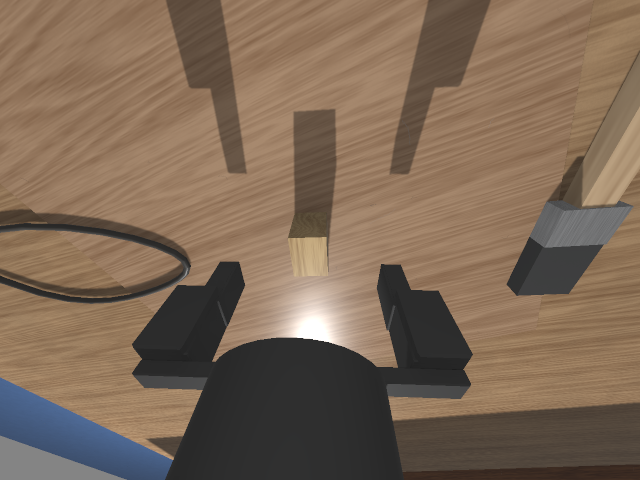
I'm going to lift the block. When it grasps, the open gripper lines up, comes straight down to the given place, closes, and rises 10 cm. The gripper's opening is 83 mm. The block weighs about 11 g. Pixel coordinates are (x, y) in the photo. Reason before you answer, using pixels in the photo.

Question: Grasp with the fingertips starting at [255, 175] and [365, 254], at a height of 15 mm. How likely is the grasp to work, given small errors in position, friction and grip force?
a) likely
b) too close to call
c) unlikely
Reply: Way in: clear.
The fingers overlap it by 16 mm from their tips.
They meet a corner or a slope.
That's too steep for friction to hold.
Answer: c
